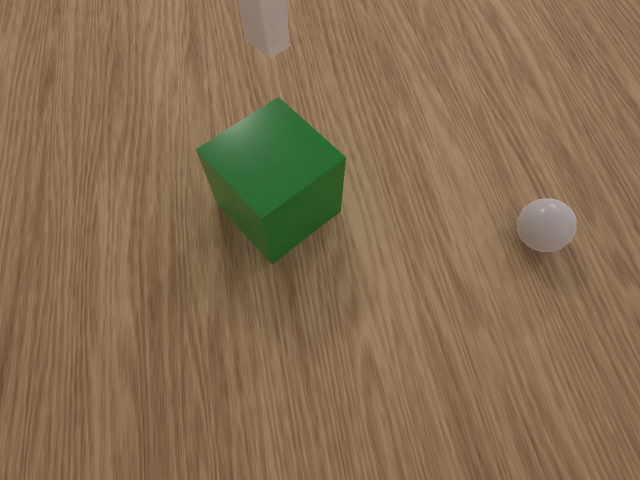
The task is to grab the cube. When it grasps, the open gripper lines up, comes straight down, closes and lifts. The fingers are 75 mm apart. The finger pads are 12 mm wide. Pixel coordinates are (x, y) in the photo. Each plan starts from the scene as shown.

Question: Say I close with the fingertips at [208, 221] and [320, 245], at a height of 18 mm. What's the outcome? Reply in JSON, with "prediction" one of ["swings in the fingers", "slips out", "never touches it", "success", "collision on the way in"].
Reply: {"prediction": "slips out"}

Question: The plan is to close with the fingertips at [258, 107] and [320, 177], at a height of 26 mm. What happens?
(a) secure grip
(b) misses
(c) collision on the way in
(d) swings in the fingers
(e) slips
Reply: c

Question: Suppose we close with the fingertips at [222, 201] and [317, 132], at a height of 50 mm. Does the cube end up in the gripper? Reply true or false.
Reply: true

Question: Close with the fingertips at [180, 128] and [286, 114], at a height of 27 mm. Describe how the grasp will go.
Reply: The fingers miss it, and close on air.

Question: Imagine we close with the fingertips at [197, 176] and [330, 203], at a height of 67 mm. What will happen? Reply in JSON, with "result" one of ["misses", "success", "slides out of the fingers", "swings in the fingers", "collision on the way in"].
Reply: {"result": "misses"}

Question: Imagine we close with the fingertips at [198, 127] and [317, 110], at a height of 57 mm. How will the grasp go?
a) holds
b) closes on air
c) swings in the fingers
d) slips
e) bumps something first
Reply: d
